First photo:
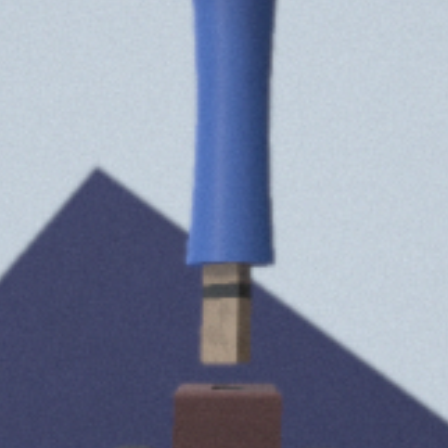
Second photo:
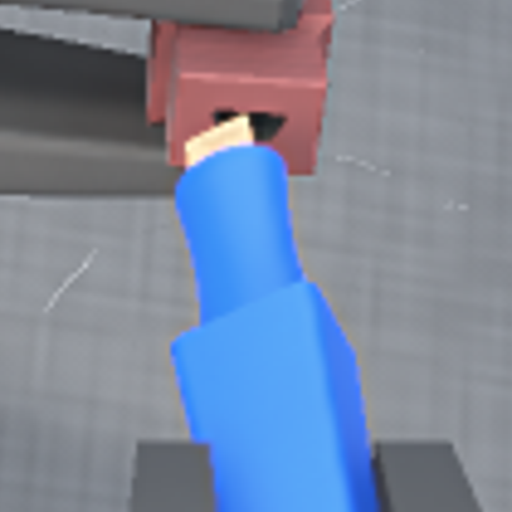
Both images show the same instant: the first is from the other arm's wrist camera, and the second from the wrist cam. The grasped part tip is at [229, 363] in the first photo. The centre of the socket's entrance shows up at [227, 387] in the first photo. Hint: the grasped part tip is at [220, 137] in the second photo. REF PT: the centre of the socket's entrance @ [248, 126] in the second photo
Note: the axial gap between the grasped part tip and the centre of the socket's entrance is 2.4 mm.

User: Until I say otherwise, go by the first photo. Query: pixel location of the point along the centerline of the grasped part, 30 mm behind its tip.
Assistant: [233, 48]
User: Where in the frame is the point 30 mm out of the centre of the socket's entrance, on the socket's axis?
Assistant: [230, 76]
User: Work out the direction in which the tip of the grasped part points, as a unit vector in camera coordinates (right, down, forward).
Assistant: [-0.02, 0.99, -0.11]
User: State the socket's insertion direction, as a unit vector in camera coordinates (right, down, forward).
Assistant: [-0.01, 1.00, -0.07]
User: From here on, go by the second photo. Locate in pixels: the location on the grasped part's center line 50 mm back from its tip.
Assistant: [283, 456]
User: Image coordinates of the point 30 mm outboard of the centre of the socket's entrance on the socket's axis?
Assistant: [272, 294]
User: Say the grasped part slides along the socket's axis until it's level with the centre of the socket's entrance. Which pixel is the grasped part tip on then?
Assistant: [219, 125]
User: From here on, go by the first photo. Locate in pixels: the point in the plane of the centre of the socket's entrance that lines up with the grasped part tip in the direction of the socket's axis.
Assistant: [228, 389]
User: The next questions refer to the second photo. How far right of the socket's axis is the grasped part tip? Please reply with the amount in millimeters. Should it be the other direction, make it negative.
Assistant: -2.6
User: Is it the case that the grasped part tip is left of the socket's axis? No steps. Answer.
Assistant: Yes
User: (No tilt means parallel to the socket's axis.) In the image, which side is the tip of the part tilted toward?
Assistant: Left
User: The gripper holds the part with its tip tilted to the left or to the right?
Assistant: The tip is tilted to the left.
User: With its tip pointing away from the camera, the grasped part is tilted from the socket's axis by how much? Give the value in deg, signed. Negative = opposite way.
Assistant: -0.9
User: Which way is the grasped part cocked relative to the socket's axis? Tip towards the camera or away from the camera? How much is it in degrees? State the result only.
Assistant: Towards, 0.9°
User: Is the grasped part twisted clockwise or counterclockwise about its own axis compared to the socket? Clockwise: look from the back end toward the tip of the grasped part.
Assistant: Counterclockwise
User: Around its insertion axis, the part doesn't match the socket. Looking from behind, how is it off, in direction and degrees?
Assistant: Counter-clockwise by 32.2°
